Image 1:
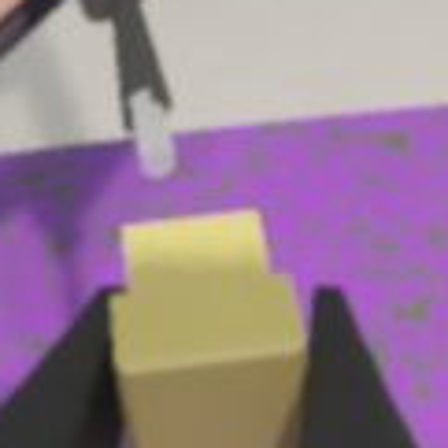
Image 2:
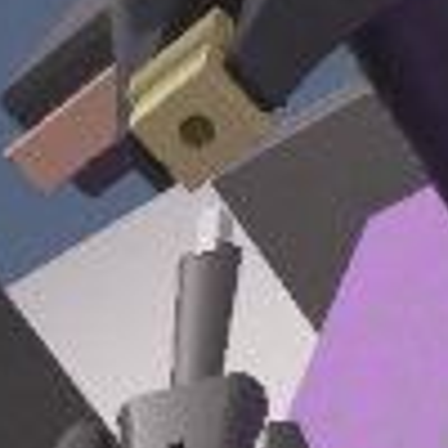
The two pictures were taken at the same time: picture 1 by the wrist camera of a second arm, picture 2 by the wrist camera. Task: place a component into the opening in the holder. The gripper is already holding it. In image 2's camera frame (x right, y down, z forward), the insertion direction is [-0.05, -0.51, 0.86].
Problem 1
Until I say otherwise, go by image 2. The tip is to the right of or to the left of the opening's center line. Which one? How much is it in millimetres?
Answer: Right, 5 mm
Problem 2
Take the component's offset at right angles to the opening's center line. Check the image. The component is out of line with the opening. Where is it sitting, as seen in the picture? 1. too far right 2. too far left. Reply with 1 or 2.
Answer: 1
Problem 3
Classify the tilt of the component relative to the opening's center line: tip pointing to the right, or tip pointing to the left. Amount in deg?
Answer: Left, 1°
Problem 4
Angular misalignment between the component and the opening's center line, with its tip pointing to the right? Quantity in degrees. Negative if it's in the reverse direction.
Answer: -1
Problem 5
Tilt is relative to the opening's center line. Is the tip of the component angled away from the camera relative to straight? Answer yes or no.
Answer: yes
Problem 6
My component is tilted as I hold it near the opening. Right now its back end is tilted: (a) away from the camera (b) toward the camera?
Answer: b
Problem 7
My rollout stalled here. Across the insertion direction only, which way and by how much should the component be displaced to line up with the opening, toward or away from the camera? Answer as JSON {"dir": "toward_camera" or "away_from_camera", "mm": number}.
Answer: {"dir": "toward_camera", "mm": 1}
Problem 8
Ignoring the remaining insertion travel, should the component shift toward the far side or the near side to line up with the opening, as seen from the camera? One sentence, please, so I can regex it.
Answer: It should shift toward the near side.
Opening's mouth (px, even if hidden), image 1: (194, 268)
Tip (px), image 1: (158, 163)
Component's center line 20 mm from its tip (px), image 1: (141, 86)
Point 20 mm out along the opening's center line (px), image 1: (179, 167)
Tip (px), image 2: (214, 222)
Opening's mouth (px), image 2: (196, 131)
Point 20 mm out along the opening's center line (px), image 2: (183, 183)
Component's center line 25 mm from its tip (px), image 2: (205, 302)
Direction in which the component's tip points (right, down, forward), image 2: [-0.08, -0.48, 0.87]
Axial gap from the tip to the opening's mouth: 28 mm
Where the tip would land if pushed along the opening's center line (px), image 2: (230, 143)
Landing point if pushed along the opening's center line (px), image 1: (175, 304)
